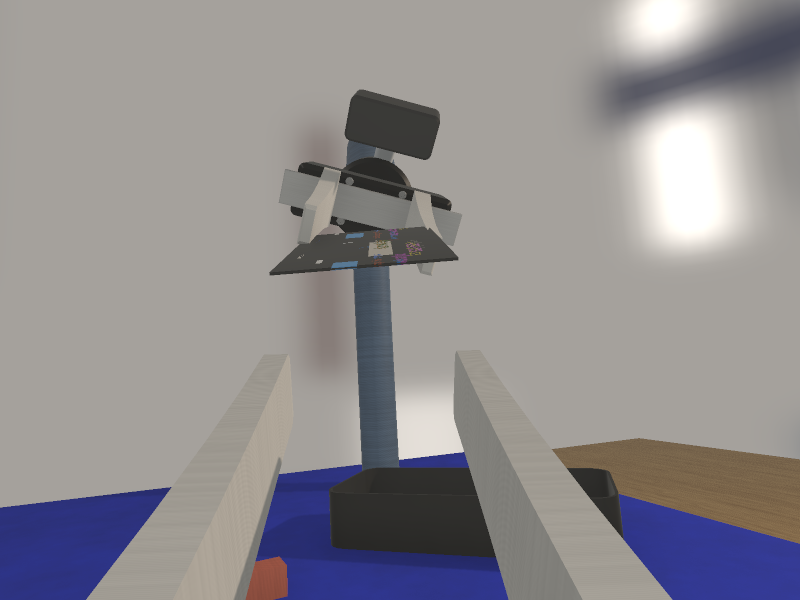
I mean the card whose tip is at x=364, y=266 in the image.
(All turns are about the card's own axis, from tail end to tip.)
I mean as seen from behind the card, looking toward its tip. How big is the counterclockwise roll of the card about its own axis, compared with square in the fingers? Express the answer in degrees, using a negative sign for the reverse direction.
-19
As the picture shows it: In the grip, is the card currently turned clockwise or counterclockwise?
counterclockwise
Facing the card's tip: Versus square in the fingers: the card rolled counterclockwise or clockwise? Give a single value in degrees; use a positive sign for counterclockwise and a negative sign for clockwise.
19
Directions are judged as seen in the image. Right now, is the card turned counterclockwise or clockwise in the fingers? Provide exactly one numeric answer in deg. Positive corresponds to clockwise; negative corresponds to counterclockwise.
-19
